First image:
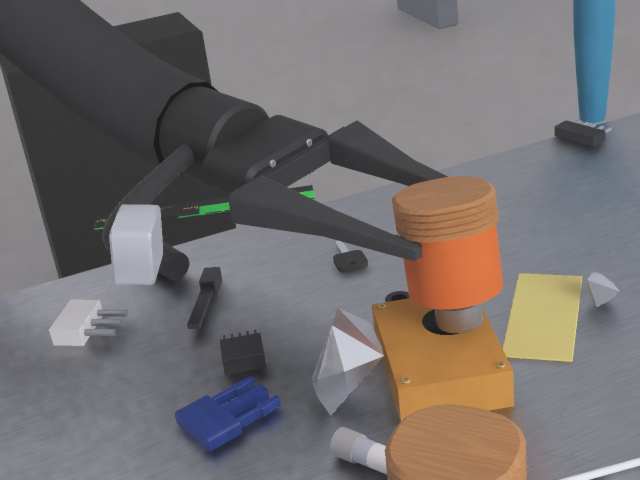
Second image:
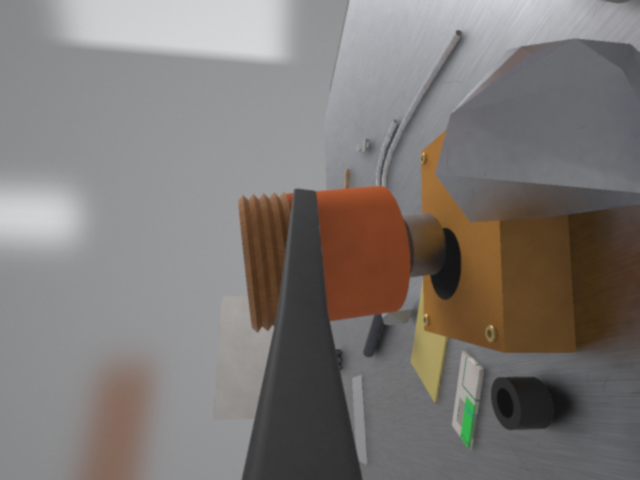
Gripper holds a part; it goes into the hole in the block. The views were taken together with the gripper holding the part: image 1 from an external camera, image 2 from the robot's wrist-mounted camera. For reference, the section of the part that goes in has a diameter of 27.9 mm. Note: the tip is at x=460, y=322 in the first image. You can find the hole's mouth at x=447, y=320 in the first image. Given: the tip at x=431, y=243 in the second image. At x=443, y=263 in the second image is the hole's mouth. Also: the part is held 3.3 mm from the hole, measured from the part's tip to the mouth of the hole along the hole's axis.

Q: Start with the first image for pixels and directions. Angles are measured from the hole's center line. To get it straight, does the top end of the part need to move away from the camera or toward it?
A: Toward

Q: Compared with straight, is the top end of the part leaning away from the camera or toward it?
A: Away

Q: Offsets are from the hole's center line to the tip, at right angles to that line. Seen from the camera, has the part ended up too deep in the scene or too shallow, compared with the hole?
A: Too shallow

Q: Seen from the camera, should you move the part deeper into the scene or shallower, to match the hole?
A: Deeper

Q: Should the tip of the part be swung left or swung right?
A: It should be swung left.

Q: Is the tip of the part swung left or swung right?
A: It's swung right.

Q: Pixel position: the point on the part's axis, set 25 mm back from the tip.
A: x=455, y=284

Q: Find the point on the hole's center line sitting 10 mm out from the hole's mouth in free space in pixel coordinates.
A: x=447, y=306

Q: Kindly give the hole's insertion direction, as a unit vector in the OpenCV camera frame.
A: [0.11, 0.87, 0.48]

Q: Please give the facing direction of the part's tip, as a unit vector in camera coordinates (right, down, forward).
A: [0.17, 0.92, 0.35]

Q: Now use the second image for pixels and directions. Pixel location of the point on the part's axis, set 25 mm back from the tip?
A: x=378, y=249

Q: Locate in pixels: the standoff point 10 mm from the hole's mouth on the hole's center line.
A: x=421, y=263

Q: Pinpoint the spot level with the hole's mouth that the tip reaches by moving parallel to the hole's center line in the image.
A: x=438, y=243

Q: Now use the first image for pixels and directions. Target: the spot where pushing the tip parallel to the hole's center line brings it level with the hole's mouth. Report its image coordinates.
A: x=460, y=327
